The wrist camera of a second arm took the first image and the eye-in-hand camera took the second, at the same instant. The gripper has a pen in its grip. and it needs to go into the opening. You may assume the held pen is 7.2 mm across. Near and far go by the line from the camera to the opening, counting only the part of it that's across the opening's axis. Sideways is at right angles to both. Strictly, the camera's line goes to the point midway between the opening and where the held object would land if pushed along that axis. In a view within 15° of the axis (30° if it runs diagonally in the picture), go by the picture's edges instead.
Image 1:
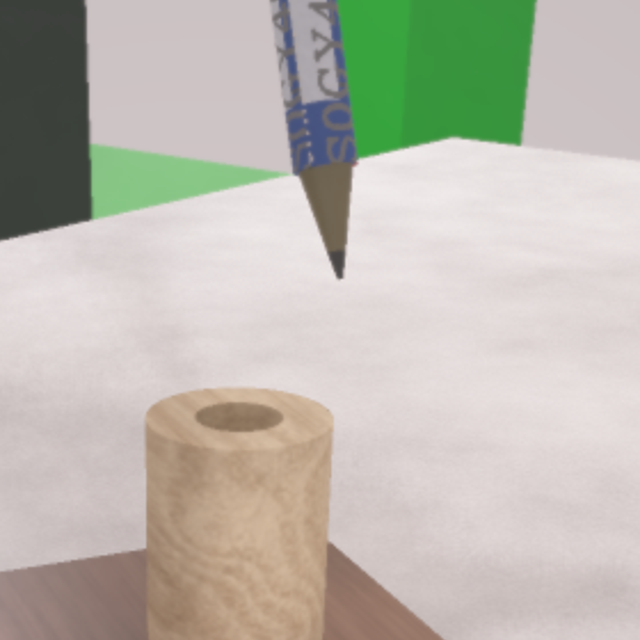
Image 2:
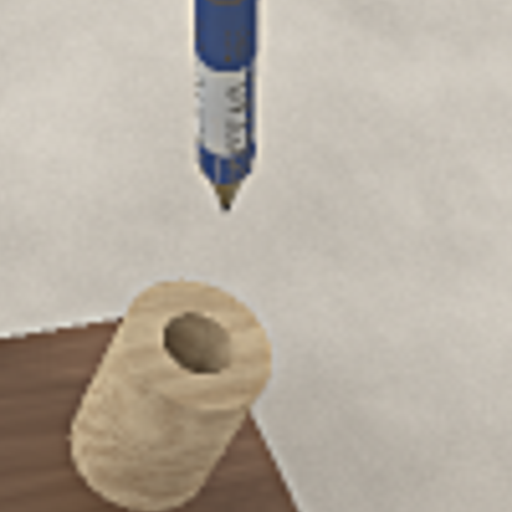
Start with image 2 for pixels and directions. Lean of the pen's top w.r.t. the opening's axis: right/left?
Left
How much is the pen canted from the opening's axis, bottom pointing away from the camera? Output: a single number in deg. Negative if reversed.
17
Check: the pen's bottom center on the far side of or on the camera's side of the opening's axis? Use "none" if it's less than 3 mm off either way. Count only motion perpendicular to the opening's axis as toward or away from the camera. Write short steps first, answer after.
Image 2: bottom at [226, 210], opening at [198, 343]
Image 1: bottom at [340, 279], opening at [239, 416]
Let g be the gap along the axis, d the offset away from image 2's camera, and s the offset to the right in image 2
s ≈ -5.4 mm
In image 2 it looks 17.4 mm out along the axis: 0.65 g + 0.76 d + 0.01 s = 17.4
In image 1 it looks 15.3 mm out along the axis: 0.94 g - 0.13 d - 0.3 s = 15.3
Solving: g = 15.9 mm, d = 9.4 mm
Answer: Far side
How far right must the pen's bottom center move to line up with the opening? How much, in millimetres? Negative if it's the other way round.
5.4
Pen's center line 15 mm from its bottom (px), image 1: [321, 140]
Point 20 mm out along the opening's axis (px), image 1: [242, 241]
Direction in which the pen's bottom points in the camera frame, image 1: [0.15, 0.98, 0.15]
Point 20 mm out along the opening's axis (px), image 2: [248, 255]
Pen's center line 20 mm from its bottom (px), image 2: [226, 124]
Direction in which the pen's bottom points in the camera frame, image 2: [0.03, 0.47, 0.88]
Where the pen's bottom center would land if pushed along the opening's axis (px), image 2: [189, 280]
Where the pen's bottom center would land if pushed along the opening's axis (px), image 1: [333, 414]
